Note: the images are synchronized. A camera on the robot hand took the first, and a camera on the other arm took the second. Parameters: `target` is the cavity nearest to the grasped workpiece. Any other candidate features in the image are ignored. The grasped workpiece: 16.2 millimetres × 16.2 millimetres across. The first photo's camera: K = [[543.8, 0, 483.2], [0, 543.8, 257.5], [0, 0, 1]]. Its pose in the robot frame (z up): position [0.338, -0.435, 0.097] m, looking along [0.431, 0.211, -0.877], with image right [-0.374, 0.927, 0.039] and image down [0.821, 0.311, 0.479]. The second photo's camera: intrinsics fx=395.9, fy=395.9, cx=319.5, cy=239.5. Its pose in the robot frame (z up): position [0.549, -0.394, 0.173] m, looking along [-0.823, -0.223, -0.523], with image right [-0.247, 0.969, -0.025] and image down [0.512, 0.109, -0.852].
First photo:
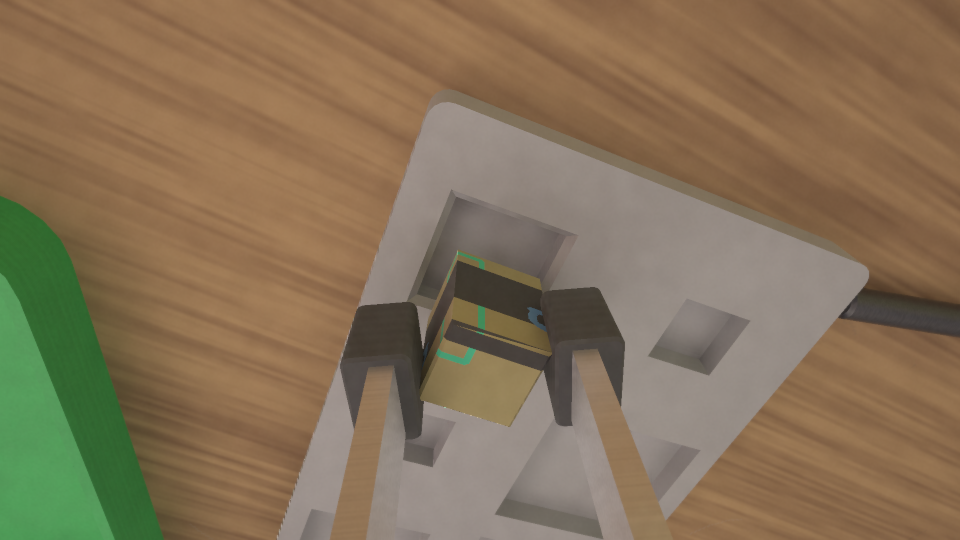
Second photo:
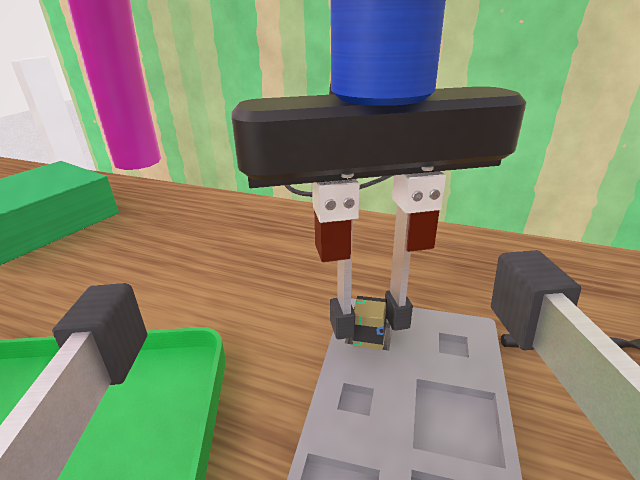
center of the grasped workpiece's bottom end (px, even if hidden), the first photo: (482, 297)
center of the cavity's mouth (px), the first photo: (490, 269)
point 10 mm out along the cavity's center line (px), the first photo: (493, 299)
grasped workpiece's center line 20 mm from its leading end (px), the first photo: (482, 365)
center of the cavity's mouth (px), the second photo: (369, 331)
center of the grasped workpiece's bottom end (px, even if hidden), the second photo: (369, 338)
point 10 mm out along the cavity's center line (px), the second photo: (370, 318)
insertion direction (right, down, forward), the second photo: [0.02, 0.85, 0.52]
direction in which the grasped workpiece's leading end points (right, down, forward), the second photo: [0.07, 0.86, 0.51]
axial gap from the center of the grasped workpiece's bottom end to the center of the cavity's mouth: 0.5 mm
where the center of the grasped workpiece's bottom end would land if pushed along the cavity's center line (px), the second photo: (369, 338)
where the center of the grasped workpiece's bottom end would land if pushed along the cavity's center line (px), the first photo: (482, 296)
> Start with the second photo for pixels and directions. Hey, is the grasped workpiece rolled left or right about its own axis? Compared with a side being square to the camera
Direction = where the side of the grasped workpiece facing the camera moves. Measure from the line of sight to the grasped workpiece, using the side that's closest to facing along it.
left
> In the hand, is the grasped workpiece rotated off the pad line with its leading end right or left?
right
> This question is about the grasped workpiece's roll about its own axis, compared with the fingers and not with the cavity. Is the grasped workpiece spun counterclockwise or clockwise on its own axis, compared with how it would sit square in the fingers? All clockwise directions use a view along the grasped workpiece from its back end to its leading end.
clockwise
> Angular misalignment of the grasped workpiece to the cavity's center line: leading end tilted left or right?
right
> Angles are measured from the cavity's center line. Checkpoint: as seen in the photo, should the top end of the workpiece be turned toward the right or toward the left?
right
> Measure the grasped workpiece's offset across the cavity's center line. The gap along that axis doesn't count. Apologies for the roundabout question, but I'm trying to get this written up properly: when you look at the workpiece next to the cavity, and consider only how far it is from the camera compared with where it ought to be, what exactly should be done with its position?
Move it farther from the camera
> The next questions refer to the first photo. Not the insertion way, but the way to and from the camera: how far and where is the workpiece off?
5.7 mm too far from the camera
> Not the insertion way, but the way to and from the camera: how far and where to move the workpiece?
5.7 mm closer to the camera
